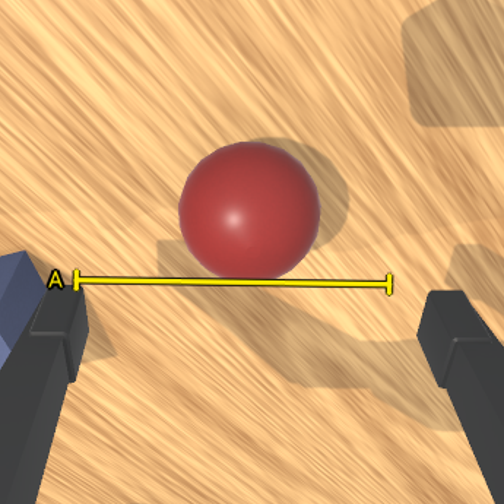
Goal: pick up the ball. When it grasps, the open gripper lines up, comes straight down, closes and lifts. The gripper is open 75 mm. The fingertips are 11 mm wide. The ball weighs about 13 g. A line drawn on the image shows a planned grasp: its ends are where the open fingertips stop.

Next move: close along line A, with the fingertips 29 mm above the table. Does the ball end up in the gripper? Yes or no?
No
